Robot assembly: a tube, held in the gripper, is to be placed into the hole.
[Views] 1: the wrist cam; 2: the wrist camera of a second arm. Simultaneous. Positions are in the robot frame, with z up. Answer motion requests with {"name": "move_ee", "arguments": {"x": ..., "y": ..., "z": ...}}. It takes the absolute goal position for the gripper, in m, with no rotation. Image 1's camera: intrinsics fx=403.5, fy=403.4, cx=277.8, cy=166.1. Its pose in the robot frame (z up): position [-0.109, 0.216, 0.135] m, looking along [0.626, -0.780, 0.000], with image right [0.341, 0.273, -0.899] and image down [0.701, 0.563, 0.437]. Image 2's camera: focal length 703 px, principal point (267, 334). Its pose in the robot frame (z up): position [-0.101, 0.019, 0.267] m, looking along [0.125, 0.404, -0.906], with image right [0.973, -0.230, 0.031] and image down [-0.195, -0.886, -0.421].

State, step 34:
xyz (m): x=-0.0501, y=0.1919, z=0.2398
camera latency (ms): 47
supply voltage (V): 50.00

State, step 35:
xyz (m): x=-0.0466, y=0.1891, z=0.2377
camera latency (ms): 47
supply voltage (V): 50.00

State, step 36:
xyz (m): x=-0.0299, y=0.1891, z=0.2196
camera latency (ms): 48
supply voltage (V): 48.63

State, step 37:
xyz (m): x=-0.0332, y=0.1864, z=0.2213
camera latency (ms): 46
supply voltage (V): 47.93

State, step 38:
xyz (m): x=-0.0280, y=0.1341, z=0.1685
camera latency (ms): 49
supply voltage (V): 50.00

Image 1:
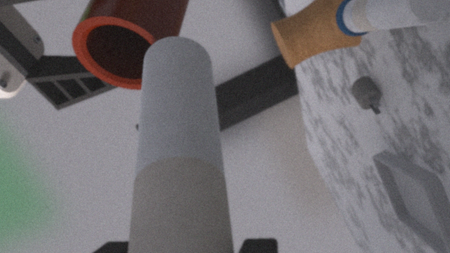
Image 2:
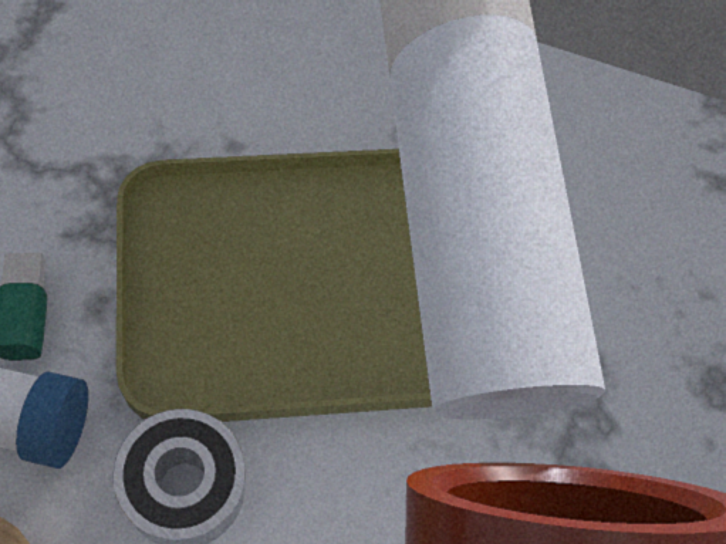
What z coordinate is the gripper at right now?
0.1685
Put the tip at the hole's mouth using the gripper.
{"name": "move_ee", "arguments": {"x": -0.0362, "y": 0.1165, "z": 0.1905}}
